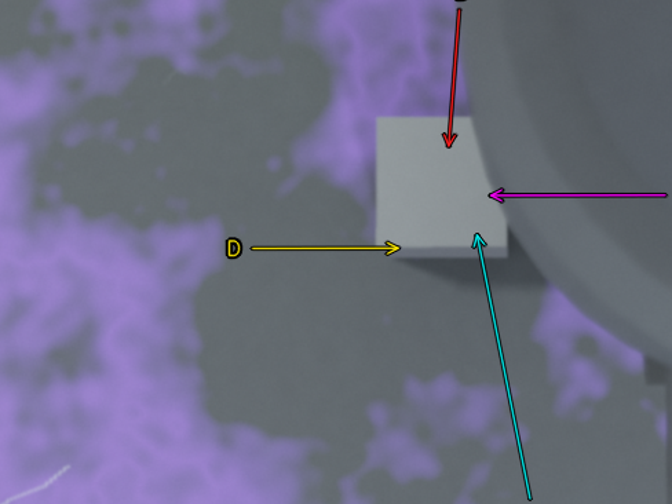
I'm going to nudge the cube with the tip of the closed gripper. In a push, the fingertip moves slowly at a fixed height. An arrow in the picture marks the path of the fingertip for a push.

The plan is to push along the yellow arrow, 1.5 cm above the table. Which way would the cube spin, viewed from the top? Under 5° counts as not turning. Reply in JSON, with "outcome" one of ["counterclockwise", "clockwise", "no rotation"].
{"outcome": "counterclockwise"}
